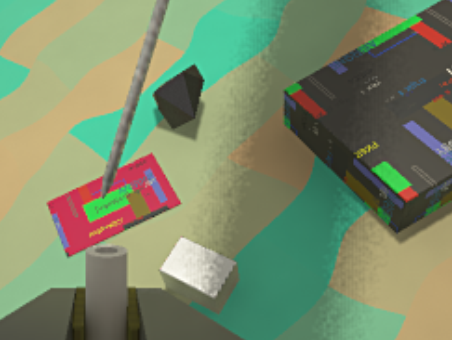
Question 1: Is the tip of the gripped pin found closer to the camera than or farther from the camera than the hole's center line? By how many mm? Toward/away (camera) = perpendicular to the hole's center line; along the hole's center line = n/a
3 mm closer

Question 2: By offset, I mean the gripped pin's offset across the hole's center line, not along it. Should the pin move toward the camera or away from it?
away

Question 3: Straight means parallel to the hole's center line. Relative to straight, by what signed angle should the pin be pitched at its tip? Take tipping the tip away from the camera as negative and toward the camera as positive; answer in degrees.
+4°

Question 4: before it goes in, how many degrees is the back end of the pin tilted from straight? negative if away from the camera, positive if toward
+4°

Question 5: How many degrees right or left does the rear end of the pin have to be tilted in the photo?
16° left.

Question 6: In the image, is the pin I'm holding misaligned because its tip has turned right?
No
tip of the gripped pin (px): (102, 198)
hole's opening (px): (106, 250)
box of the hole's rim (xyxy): [94, 247, 118, 254]
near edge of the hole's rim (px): (106, 254)
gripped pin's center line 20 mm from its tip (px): (136, 87)
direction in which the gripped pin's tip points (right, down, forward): [-0.28, 0.93, 0.25]
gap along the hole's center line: 10 mm
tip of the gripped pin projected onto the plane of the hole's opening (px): (102, 255)
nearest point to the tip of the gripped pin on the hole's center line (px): (107, 195)
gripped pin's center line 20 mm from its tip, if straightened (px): (103, 81)
